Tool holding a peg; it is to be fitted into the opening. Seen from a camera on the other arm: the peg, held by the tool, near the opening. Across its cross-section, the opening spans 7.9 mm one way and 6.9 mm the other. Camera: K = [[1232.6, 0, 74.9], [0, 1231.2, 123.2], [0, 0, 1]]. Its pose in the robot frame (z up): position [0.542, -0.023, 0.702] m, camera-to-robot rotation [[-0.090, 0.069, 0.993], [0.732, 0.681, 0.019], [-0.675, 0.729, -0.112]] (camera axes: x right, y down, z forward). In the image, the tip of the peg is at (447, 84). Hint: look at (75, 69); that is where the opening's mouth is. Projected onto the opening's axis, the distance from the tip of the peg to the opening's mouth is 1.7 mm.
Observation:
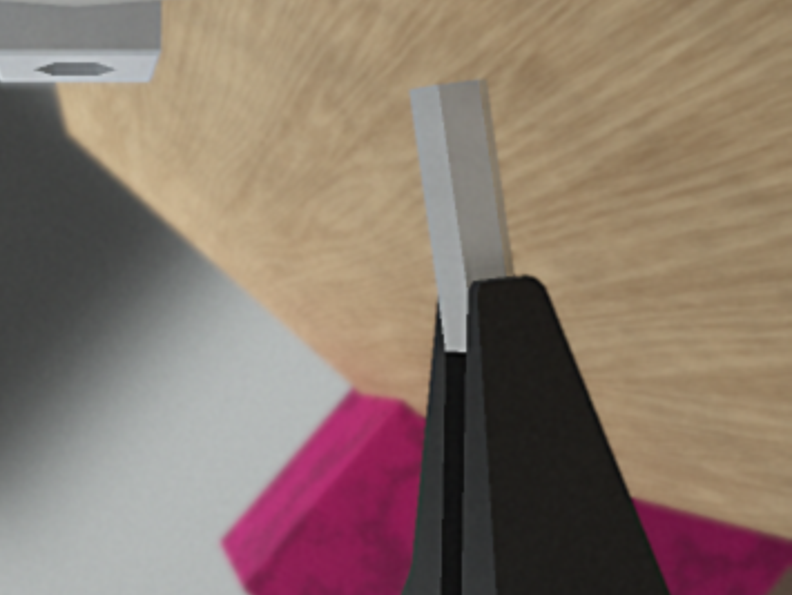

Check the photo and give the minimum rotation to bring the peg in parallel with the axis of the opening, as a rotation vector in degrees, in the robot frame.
[8, -3, 4]

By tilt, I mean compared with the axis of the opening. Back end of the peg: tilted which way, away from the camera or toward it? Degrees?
Away from the camera, 7°

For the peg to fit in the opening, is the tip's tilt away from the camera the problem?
No

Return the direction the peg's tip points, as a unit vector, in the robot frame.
[-0.01, -0.77, -0.64]

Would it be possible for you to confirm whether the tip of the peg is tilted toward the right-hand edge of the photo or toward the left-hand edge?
It is tilted toward the left-hand edge.

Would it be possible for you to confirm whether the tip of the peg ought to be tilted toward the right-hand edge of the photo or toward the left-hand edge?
It ought to be tilted toward the right-hand edge.

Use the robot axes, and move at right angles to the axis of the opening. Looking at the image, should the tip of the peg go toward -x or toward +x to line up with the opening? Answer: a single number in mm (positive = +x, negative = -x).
4.7

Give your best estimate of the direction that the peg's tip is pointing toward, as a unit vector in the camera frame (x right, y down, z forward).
[-0.13, -0.99, 0.04]

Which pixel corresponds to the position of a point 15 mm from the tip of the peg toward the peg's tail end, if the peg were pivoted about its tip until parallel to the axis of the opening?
(454, 244)

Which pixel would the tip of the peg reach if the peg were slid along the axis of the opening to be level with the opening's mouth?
(447, 66)

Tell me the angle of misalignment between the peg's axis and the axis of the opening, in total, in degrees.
9°
